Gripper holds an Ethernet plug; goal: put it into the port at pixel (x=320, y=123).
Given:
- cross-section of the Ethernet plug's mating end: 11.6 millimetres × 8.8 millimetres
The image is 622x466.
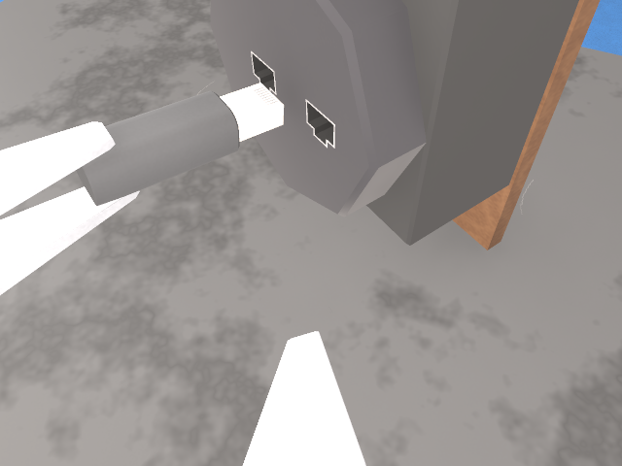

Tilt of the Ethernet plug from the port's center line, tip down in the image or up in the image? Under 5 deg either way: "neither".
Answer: neither

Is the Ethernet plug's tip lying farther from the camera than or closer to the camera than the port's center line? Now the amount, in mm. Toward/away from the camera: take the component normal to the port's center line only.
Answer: 10.1 mm farther

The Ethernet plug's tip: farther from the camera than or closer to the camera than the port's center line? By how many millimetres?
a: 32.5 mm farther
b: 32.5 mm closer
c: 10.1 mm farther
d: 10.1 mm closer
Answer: c

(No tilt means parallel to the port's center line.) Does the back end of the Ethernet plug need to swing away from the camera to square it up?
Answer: Yes

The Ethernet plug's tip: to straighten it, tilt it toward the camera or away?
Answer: Toward, by 3°.
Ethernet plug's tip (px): (272, 103)
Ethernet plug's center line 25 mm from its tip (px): (190, 133)
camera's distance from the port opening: 14.5 cm
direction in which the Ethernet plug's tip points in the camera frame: [0.81, -0.41, 0.41]
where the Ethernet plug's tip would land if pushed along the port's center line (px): (290, 95)
